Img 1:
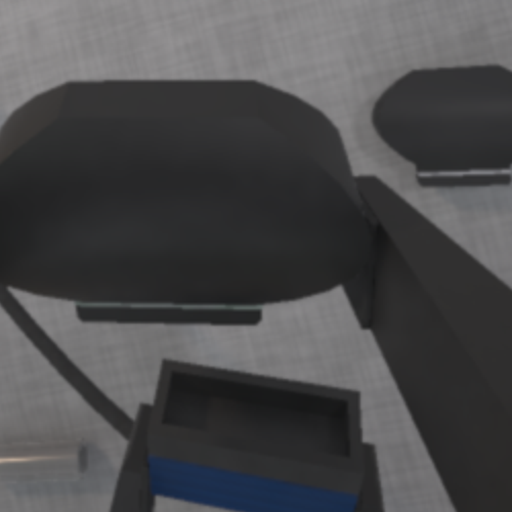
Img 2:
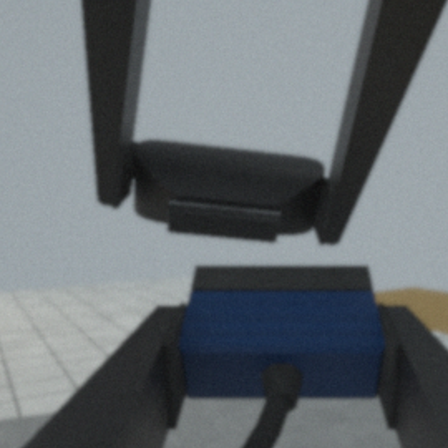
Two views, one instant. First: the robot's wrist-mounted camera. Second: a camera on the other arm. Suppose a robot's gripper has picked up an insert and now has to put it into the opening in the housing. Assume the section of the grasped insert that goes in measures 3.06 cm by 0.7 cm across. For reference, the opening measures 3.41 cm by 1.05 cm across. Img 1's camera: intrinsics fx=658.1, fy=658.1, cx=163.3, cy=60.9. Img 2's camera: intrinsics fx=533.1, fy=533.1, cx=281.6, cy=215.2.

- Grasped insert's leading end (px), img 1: (169, 307)
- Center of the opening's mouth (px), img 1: (255, 411)
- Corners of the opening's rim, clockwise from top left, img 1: (171, 370), (348, 400), (350, 457), (161, 423)
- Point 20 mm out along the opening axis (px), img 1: (262, 348)
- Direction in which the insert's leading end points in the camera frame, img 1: [0.04, 0.87, 0.49]
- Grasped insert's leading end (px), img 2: (223, 227)
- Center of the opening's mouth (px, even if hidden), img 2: (282, 290)
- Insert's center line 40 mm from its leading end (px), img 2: (231, 165)
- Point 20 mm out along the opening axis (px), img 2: (282, 239)
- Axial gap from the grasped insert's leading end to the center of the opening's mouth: 26.2 mm
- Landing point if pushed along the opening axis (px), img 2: (212, 293)
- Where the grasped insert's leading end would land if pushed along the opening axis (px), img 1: (172, 393)
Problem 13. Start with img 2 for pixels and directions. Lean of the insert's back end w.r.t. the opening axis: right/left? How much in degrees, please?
Left, 1 degree
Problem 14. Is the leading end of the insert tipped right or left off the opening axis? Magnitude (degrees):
Right, 1 degree
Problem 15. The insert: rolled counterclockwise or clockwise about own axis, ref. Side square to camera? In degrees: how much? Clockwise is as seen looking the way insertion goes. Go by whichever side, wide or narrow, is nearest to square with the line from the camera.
Clockwise, 2 degrees
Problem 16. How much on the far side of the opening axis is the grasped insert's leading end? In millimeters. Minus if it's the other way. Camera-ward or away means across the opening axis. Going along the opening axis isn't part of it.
2.3
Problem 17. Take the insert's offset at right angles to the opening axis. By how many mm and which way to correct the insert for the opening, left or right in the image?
15.9 mm right
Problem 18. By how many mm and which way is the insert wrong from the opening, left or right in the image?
15.9 mm left
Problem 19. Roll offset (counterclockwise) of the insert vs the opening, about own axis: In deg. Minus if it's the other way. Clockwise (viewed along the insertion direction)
8
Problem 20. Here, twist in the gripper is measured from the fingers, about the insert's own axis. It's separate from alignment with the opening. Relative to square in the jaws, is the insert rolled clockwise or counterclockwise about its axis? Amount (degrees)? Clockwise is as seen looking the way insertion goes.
Clockwise, 4 degrees
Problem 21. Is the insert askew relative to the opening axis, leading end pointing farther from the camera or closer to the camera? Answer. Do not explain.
Closer
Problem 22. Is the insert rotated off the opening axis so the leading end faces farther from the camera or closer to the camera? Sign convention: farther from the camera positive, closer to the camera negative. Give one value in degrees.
-4
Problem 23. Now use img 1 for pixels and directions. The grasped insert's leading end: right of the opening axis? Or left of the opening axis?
Left
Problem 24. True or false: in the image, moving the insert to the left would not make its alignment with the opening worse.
False
